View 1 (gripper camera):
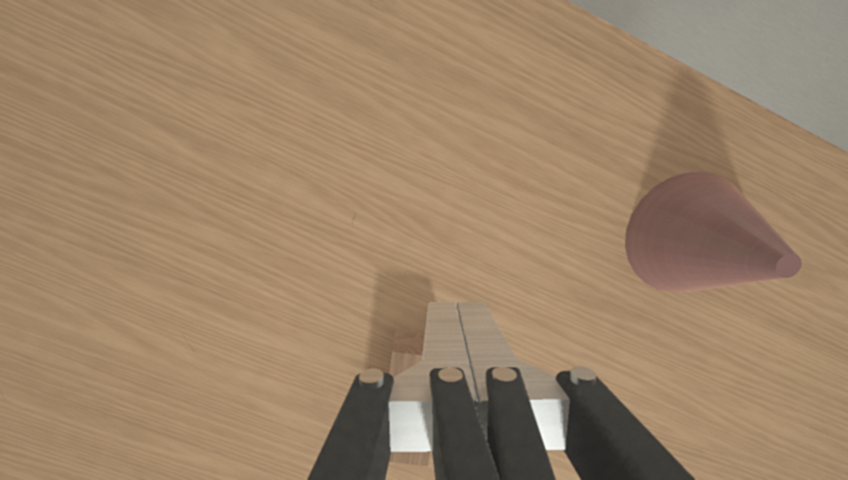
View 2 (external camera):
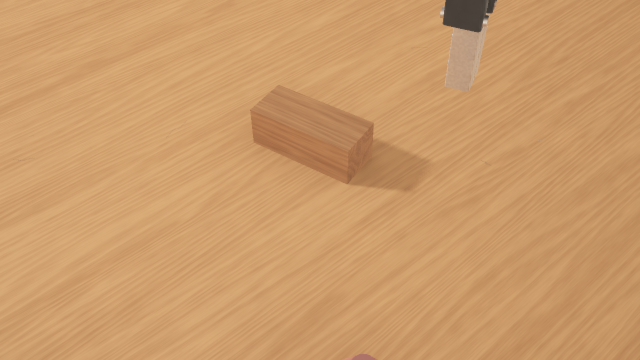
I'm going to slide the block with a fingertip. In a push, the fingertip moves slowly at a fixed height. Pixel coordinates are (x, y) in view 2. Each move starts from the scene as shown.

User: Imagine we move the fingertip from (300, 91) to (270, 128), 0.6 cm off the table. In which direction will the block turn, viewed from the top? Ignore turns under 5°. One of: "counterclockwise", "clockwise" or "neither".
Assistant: counterclockwise

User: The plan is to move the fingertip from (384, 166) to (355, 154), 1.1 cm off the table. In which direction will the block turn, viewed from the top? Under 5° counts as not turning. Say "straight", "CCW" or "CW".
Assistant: straight

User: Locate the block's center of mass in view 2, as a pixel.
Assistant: (311, 133)

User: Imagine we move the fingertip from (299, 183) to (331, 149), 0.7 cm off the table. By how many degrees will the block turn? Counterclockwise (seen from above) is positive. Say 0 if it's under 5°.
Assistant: 34

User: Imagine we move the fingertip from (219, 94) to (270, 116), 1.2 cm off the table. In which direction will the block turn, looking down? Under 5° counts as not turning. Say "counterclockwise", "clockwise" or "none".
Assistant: none

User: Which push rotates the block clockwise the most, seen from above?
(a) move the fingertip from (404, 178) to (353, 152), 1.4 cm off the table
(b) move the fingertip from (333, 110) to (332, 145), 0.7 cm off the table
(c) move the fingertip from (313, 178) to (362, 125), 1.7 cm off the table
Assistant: (b)

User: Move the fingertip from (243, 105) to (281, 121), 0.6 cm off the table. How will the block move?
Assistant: It slides along with almost no turn.

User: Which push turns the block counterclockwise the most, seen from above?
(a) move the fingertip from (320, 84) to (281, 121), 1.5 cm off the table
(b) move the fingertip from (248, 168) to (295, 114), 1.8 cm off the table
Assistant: (a)
